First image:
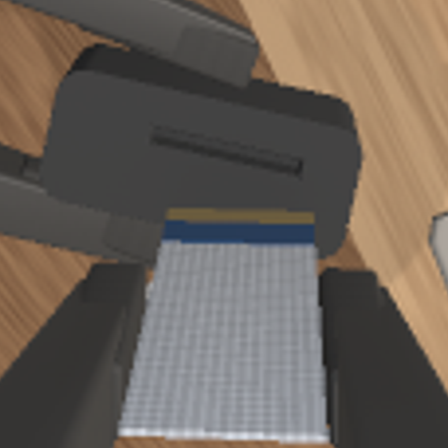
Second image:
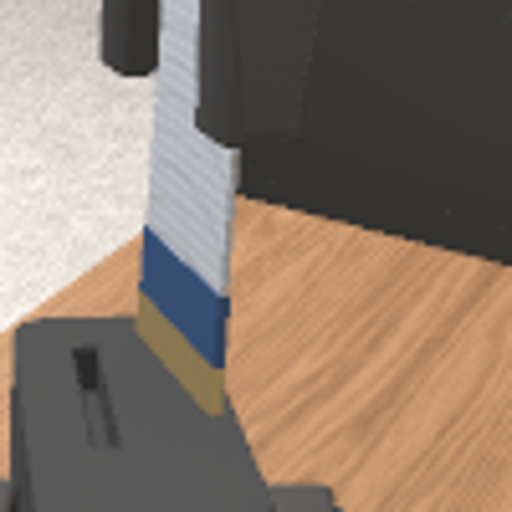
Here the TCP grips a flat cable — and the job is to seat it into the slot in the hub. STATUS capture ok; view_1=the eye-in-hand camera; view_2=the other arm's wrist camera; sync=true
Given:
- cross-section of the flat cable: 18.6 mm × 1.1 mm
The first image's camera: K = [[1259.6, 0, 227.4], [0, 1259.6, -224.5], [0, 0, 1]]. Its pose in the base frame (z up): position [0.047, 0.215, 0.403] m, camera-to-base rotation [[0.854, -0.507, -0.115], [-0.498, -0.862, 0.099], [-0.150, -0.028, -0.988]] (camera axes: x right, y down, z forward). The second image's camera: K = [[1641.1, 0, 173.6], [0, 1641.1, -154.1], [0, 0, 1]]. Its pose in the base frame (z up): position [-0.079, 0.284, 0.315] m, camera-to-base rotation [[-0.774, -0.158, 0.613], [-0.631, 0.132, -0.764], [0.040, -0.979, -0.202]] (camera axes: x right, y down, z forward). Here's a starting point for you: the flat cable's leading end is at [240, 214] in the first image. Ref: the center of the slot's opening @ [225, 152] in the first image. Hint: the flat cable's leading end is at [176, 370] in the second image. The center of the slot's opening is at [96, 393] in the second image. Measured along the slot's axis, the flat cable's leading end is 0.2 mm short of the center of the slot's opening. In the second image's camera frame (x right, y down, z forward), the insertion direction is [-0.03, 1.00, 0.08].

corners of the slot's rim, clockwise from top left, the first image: [152, 127], [301, 161], [298, 177], [149, 143]
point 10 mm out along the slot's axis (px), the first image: [222, 177]
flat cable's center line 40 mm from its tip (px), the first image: [227, 377]
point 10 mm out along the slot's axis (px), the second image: [99, 277]
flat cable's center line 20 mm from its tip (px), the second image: [193, 144]
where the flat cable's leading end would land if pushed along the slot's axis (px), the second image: [176, 373]
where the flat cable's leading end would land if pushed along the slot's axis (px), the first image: [240, 213]
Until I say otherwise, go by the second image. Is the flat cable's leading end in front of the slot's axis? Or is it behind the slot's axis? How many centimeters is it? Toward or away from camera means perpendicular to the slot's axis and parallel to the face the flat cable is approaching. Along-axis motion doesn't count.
behind, 0.46 cm
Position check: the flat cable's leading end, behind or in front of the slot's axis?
behind
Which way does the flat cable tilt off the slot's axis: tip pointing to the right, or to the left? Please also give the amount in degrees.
left, 3°
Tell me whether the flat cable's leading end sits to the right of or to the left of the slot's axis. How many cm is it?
right, 0.67 cm
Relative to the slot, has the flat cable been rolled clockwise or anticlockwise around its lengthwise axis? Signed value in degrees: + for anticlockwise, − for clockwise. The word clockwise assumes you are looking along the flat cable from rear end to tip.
12
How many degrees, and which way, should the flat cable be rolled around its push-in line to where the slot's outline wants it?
12° clockwise.
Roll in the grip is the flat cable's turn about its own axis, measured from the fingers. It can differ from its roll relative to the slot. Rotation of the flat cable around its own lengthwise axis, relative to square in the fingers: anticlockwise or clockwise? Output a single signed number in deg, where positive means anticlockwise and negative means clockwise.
0
